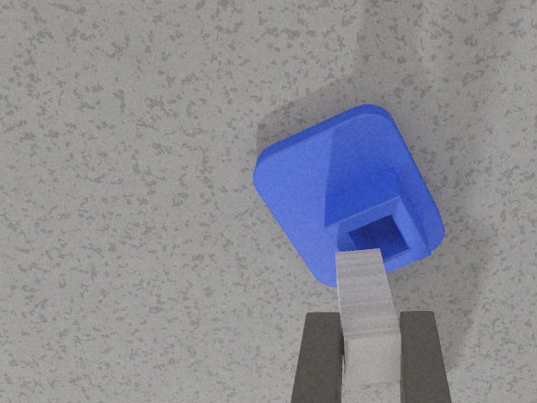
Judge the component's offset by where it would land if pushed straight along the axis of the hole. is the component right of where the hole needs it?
no
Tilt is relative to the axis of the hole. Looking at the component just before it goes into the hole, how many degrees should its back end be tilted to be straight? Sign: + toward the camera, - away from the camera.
-6°
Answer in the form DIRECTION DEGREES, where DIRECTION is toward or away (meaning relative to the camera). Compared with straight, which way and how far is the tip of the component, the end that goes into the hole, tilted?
away 6
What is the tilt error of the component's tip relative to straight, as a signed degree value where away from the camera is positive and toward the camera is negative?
+6°
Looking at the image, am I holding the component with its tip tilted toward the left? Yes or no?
Yes
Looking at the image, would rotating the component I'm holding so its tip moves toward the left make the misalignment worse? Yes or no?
Yes
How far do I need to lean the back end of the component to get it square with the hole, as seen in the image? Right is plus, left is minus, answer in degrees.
-4°
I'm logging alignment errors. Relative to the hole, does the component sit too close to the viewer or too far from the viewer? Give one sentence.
It sits too far from the viewer.
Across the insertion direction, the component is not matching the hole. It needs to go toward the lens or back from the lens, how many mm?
Toward the lens, 7.1 mm.
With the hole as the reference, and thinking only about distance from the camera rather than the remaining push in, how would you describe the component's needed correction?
Closer to the camera
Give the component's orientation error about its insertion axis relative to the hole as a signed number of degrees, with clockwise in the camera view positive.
24°
